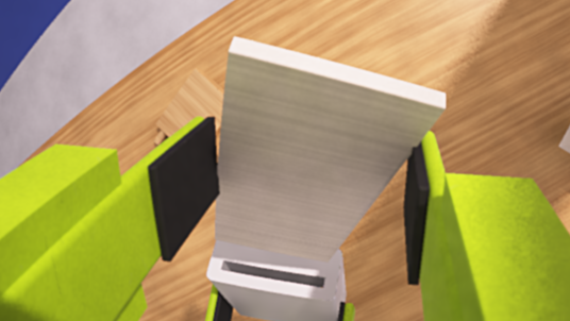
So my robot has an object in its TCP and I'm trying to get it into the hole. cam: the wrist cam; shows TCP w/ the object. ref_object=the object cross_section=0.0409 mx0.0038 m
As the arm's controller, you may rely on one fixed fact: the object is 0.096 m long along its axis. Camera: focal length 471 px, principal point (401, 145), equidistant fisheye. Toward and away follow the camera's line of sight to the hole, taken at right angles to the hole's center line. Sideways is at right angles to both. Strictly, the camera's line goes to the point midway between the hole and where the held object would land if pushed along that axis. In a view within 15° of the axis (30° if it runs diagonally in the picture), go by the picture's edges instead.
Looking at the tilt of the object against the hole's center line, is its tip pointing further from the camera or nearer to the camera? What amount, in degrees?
11 degrees further
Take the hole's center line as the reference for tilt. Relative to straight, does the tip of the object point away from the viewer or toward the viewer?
away
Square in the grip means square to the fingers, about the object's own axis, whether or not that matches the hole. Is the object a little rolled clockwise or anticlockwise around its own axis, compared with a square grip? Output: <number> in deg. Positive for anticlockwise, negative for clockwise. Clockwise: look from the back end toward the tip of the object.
0
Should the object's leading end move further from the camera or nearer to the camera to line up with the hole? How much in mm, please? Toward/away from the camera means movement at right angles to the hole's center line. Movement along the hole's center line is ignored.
1.9 mm nearer
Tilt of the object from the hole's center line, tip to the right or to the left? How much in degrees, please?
13 degrees left
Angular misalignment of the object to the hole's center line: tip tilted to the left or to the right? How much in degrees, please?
13 degrees left
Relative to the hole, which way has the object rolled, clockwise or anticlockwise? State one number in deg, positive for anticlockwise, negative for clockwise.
4
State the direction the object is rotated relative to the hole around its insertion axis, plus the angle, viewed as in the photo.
counterclockwise, 4°
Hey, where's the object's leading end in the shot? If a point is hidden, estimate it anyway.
(272, 246)
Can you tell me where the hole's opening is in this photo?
(271, 273)
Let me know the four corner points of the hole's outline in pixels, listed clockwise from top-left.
(222, 259), (325, 277), (323, 287), (220, 269)
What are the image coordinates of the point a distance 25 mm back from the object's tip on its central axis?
(282, 220)
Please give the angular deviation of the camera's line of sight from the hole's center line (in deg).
22
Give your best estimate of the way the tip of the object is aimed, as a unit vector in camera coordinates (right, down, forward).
[-0.36, 0.51, 0.78]
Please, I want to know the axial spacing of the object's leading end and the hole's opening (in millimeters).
18.2
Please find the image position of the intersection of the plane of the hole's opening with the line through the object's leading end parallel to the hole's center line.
(280, 265)
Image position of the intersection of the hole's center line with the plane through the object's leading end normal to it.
(262, 256)
